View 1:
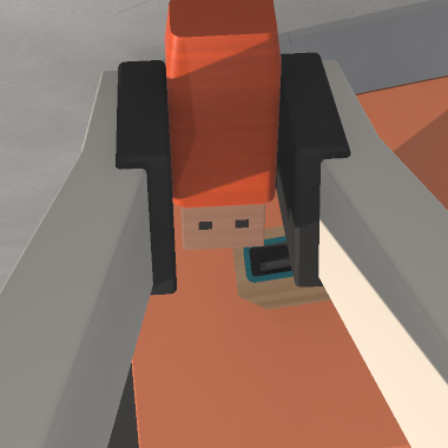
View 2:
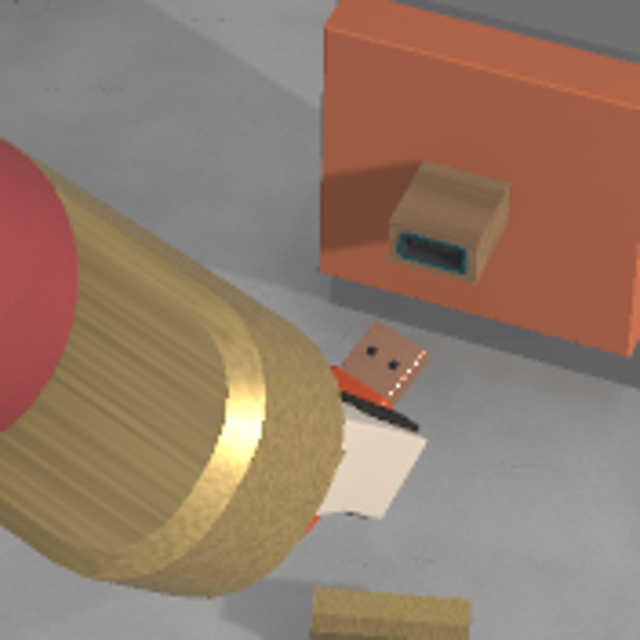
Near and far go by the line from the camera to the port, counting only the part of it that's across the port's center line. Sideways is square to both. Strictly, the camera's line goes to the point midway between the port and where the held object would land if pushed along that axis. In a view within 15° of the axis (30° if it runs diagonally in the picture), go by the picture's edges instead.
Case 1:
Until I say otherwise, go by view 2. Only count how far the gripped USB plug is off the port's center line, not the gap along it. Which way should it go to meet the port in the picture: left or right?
Left
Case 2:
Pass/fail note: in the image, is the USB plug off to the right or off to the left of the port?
Off to the right
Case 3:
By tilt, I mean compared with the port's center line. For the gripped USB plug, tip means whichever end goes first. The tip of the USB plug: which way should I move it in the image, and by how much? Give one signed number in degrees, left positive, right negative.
9°
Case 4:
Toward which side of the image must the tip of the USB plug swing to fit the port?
Left
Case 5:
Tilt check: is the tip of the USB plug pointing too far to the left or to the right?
right
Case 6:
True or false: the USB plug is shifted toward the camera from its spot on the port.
True
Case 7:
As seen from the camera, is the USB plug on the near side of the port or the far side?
near
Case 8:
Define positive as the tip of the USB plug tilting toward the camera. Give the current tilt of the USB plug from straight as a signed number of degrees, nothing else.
31
